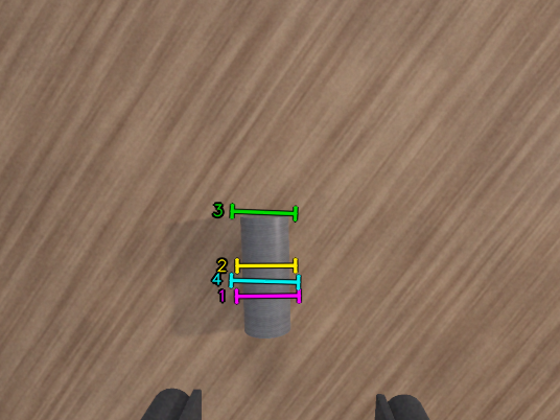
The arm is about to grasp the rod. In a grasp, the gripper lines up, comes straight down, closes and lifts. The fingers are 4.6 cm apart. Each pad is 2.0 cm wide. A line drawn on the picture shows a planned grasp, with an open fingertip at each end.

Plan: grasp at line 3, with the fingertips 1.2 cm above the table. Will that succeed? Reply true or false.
true
